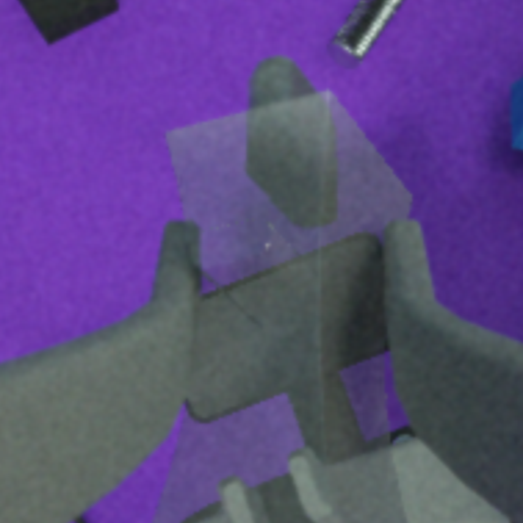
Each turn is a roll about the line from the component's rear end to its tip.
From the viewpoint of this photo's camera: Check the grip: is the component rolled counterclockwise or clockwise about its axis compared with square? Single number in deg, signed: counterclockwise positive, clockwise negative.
25
